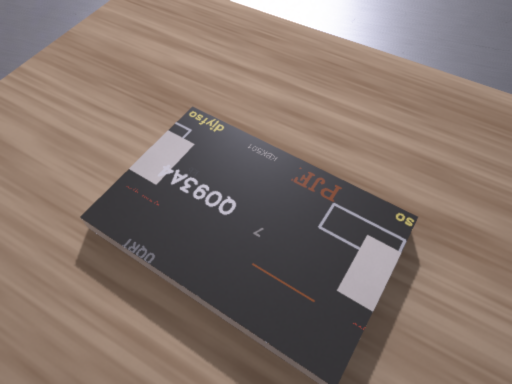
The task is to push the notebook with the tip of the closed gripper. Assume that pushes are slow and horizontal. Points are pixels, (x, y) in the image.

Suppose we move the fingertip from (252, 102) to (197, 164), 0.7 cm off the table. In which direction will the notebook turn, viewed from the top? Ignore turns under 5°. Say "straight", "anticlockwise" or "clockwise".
anticlockwise
